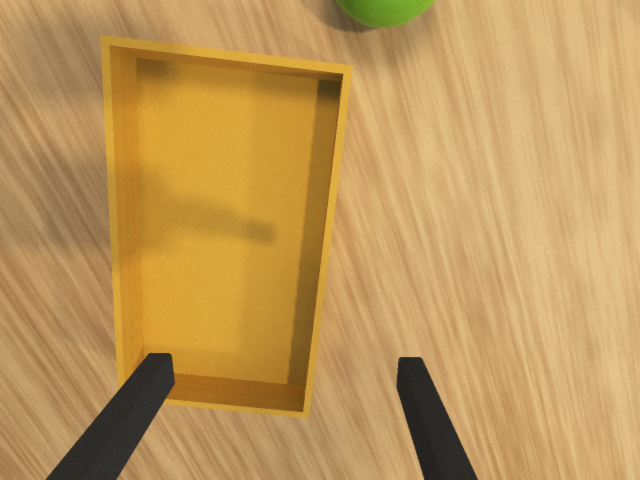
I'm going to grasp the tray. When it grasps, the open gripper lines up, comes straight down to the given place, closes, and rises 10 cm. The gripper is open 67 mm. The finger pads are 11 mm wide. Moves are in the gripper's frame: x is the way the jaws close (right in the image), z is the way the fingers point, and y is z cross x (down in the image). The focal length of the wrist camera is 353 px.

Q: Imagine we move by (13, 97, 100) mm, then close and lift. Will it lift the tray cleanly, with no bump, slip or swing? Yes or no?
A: No

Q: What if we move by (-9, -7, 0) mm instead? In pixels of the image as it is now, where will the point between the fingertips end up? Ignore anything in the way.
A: (255, 347)

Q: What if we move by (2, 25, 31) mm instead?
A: (299, 375)

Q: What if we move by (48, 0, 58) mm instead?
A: (401, 291)

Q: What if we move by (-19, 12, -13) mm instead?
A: (211, 432)

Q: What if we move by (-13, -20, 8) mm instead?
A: (245, 294)

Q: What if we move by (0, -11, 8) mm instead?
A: (287, 321)

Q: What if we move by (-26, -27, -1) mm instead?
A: (192, 285)
